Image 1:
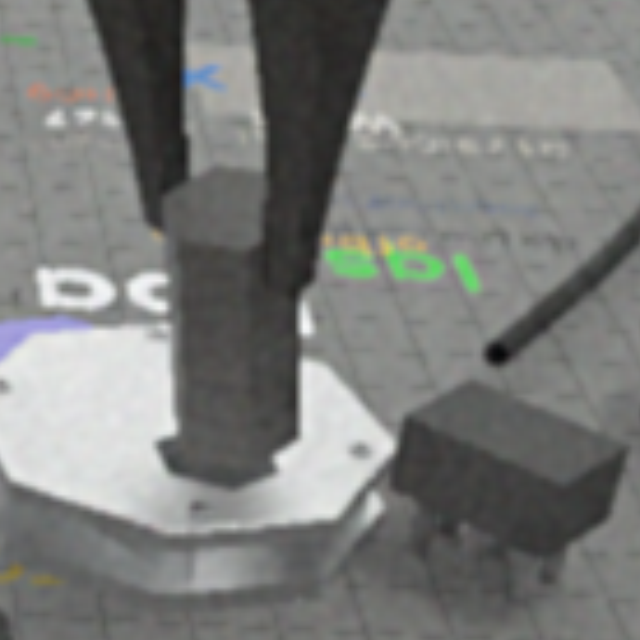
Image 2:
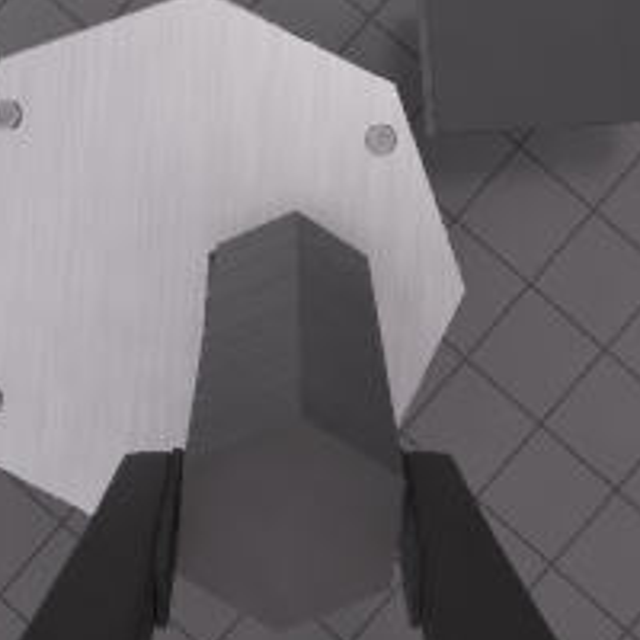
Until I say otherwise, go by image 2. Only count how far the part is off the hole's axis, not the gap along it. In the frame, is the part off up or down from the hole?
up
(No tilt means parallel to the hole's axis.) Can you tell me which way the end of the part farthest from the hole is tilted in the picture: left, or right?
Right
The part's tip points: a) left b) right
a
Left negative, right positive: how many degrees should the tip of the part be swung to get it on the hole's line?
2°
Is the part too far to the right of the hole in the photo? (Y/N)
Y
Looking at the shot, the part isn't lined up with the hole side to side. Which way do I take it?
Left
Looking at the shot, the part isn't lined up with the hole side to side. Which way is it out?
Right
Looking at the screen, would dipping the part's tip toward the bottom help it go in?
Yes
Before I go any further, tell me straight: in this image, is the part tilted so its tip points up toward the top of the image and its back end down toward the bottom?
Yes
